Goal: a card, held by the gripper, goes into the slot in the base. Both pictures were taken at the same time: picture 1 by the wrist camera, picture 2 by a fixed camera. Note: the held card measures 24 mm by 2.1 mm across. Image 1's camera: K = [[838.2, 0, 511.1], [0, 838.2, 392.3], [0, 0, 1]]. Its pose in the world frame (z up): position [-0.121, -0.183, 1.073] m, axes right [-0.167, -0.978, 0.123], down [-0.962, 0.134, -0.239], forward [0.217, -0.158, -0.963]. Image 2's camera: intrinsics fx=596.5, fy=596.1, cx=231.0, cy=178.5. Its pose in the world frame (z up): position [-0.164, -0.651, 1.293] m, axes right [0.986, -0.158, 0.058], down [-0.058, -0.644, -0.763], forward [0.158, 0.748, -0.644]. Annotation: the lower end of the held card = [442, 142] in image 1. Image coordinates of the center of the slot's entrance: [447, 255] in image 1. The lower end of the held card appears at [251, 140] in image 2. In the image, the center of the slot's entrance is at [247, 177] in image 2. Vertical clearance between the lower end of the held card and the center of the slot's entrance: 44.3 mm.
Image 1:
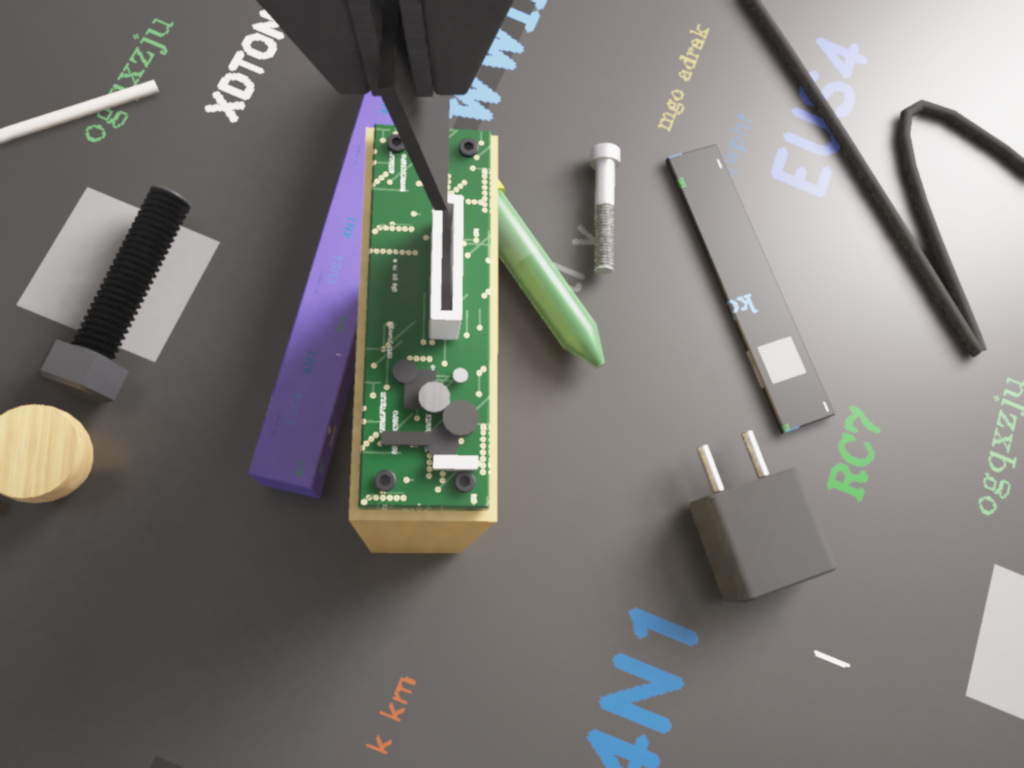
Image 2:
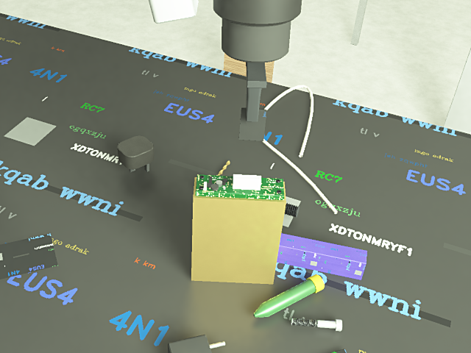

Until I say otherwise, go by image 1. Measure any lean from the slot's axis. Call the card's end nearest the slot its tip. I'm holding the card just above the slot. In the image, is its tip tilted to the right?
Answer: Yes
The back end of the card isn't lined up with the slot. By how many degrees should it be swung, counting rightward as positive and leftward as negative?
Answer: +14.3°
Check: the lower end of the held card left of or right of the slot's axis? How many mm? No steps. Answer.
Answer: 3.0 mm left
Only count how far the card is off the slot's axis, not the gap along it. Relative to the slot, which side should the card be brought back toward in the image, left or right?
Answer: Right
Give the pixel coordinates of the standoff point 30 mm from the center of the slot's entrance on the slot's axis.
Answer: [455, 188]
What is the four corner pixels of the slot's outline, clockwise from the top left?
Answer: [442, 202], [454, 202], [453, 311], [440, 310]
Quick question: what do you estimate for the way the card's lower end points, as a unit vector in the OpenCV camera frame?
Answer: [0.13, 0.25, 0.96]
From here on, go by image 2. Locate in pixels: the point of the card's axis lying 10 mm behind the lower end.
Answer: [252, 130]
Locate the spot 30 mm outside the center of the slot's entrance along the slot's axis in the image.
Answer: [249, 153]
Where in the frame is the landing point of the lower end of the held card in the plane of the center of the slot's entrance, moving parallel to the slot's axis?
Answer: [247, 175]
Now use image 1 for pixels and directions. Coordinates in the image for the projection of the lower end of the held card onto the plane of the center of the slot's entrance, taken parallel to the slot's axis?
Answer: [433, 253]
